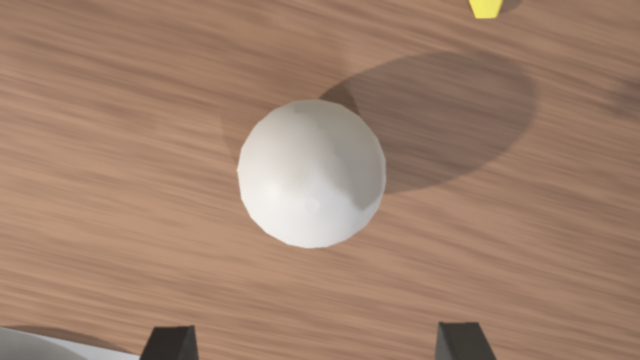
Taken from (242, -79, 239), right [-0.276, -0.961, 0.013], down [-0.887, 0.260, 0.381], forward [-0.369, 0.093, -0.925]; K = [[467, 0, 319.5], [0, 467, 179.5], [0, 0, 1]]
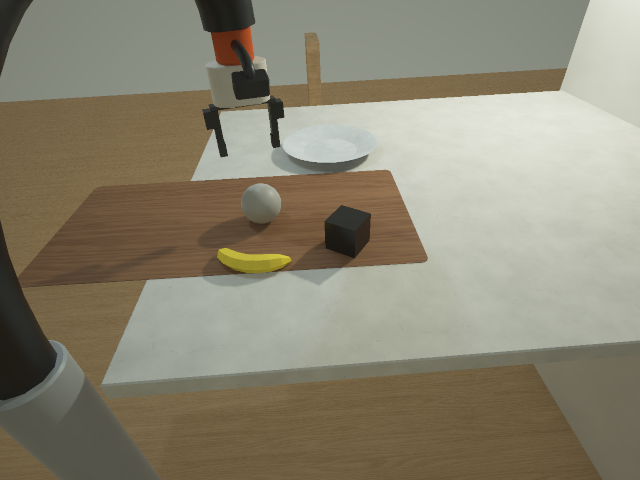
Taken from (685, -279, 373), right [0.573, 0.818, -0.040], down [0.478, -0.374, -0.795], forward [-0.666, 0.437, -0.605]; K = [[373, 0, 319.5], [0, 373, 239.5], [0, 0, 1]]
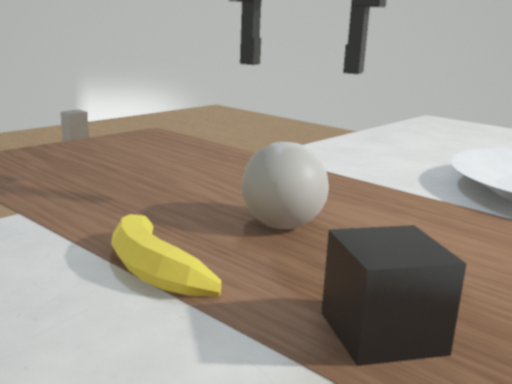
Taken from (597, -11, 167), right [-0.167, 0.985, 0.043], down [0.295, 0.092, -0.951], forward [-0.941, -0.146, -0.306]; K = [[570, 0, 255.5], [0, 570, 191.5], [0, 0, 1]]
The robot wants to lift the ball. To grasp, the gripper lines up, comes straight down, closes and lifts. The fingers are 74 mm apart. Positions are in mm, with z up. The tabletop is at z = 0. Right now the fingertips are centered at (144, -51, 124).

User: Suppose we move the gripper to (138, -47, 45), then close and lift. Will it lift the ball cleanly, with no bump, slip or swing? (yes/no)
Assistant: no
